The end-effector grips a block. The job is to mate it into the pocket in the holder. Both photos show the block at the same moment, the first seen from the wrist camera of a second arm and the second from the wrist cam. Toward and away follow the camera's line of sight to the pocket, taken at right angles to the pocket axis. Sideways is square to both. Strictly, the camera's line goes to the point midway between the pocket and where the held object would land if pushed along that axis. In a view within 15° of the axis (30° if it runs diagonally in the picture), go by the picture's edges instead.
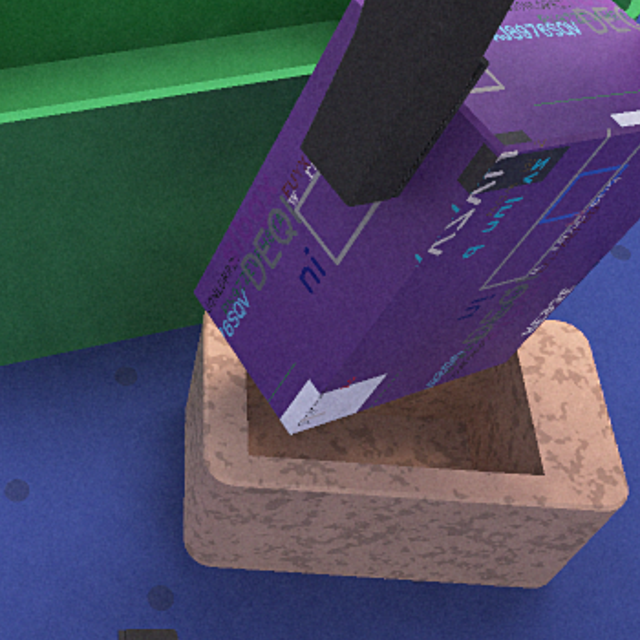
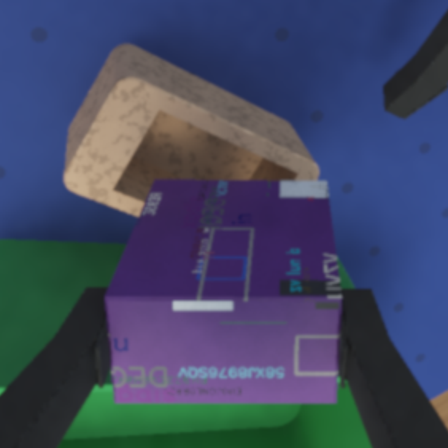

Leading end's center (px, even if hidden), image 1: (353, 331)
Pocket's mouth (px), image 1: (388, 393)
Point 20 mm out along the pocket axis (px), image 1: (416, 333)
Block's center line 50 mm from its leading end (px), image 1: (508, 121)
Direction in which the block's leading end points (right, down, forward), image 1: [-0.31, 0.63, 0.71]
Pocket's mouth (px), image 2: (209, 181)
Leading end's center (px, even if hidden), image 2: (241, 222)
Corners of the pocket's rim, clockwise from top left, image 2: (159, 109), (298, 173), (253, 244), (112, 190)
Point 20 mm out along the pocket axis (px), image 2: (218, 211)
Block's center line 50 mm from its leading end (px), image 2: (229, 320)
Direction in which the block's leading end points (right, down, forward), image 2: [-0.03, -0.33, 0.94]
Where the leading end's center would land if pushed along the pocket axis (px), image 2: (232, 197)
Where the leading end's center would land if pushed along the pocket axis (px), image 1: (333, 381)

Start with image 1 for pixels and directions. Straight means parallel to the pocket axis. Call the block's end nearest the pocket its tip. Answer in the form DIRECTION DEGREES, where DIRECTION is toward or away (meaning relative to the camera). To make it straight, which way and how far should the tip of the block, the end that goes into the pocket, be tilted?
away 10.8

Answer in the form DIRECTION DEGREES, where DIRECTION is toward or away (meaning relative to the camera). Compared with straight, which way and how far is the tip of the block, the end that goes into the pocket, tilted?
toward 10.8

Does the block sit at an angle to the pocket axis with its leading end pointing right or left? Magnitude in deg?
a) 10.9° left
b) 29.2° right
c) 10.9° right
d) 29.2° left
a

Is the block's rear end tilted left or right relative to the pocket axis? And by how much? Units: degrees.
Right, 10.9°

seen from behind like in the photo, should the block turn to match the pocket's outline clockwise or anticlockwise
clockwise

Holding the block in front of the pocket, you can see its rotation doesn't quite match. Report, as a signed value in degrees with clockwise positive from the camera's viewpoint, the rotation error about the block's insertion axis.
-31.4 degrees

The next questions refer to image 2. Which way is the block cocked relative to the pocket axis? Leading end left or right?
Right

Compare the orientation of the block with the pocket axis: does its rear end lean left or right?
Left

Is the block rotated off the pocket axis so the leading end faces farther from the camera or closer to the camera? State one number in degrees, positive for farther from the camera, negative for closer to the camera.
+6.9
